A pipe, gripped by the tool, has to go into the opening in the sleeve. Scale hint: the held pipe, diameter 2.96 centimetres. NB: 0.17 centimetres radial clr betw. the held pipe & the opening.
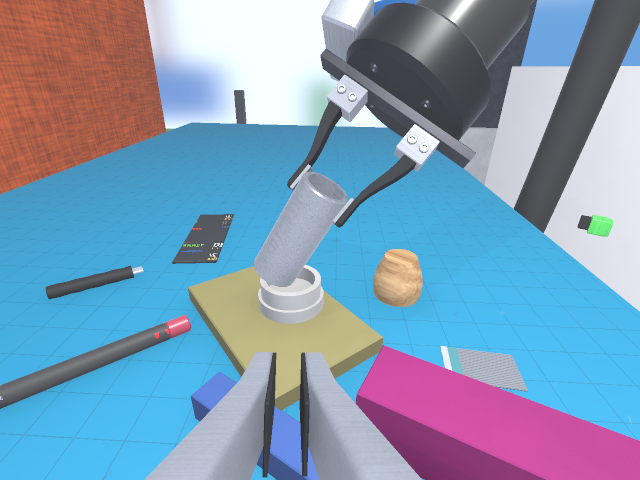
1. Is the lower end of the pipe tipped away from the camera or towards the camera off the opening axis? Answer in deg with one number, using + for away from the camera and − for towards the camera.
+11
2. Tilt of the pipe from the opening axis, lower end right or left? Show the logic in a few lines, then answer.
Lower end at [274, 269]
50 mm back along its center line: [310, 212]
If it were straight, that would be at [271, 198]
The difference has a component of 38.5 px right
At about 1.69 px/mm, that's 38.5 / 1.69 = 22.8 mm
Its rear end leans asin(22.8 / 50) = 27° that way, so its lower end points left
So: Left
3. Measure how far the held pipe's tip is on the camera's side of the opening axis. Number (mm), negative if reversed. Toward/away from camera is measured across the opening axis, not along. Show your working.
Lower end at [274, 269], opening at [290, 278]
Gap along the axis ≈ 7.3 mm
Pushed straight in, it lands at [275, 279]
Its miss has a component of 0.2 px towards the camera
Scale that way ≈ 0.81 px/mm
Offset = 0.2 / 0.81 = 0.2 mm
So: +0.2
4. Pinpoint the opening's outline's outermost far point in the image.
[289, 265]
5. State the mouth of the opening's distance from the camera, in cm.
23.7 cm
